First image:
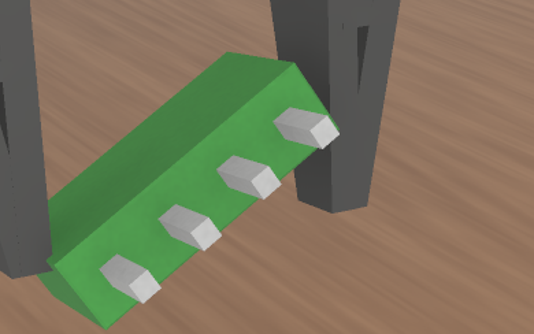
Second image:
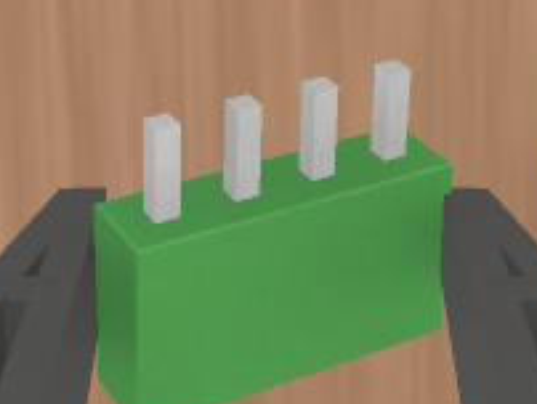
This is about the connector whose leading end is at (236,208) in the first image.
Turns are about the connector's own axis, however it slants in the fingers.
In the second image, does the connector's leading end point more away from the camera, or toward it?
Toward
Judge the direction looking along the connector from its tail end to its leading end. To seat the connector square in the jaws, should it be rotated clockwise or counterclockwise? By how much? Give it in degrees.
30 degrees counterclockwise
